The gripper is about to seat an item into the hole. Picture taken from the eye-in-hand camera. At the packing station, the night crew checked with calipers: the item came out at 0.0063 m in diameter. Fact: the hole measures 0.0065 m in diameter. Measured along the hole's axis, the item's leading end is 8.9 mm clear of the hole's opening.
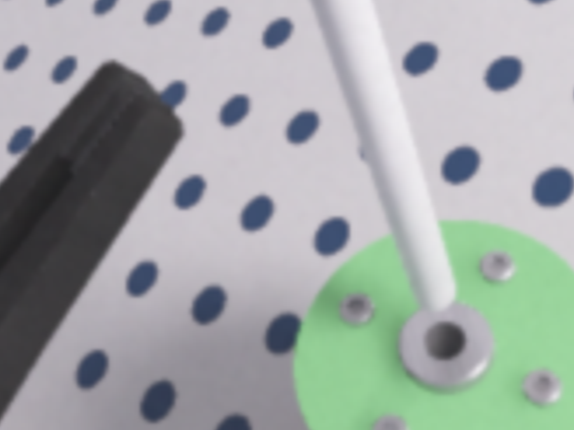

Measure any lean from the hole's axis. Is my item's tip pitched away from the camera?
Yes.

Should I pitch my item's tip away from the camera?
No.

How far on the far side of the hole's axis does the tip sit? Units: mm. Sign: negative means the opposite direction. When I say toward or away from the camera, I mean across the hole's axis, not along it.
+3

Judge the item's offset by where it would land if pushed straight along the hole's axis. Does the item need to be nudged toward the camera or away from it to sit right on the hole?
Toward it
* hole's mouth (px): [444, 340]
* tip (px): [433, 290]
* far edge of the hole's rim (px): [439, 322]
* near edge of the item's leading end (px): [439, 310]
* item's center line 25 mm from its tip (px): [407, 209]
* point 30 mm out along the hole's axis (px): [409, 221]
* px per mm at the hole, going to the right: 6.7
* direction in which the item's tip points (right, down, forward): [0.23, 0.63, 0.74]
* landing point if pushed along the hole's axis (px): [443, 324]
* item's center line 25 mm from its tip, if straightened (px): [403, 186]
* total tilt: 8°
